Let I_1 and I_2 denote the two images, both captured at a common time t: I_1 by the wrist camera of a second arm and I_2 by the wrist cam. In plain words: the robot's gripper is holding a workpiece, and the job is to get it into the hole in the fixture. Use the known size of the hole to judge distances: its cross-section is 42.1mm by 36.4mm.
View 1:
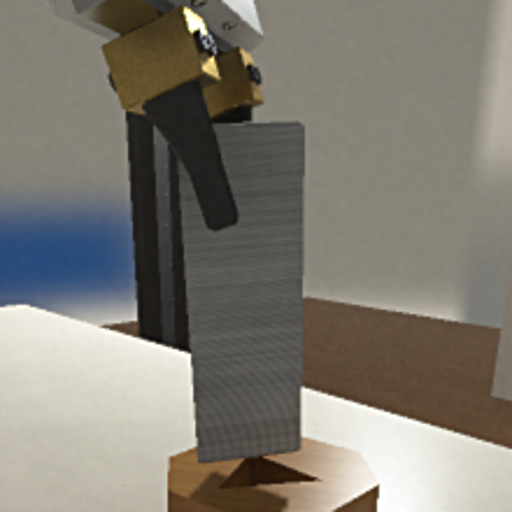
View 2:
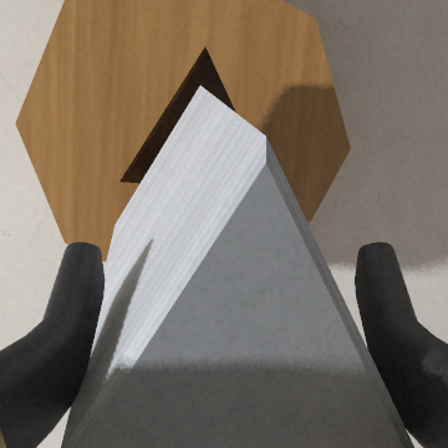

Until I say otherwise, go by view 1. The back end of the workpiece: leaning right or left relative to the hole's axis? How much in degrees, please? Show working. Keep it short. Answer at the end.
Tip at (243, 446)
50 mm back along its center line: (239, 323)
If it were straight, that would be at (243, 320)
The difference has a component of 3.9 px left
At about 2.71 px/mm, that's 3.9 / 2.71 = 1.4 mm
Its back end leans asin(1.4 / 50) = 2° that way, so its tip points right
Answer: left, 2°
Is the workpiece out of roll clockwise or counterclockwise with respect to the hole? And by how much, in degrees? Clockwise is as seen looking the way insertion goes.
counterclockwise, 1°
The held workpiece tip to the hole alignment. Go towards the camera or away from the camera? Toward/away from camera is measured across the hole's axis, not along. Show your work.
Tip at (243, 446), hole at (263, 472)
Gap along the axis ≈ 10.3 mm
Pushed straight in, it lands at (243, 470)
Its miss has a component of 2.4 px away from the camera
Scale that way ≈ 0.94 px/mm
Offset = 2.4 / 0.94 = 2.6 mm
Answer: towards
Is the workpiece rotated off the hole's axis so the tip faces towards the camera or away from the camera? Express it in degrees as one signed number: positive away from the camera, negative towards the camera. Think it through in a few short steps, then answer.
If it were straight, the workpiece would be seen about 70° from end-on
It's seen about 65° from end-on
Its back end leans 70 - 65 = 5° towards the camera, so its tip points away from the camera
Answer: 5
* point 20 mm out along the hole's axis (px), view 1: (264, 425)
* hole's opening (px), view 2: (199, 142)
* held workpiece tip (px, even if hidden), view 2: (196, 180)
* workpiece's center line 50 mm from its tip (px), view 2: (209, 225)
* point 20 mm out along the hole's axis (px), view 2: (197, 151)
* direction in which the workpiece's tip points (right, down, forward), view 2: [-0.10, -0.33, 0.94]
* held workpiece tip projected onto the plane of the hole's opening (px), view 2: (197, 174)
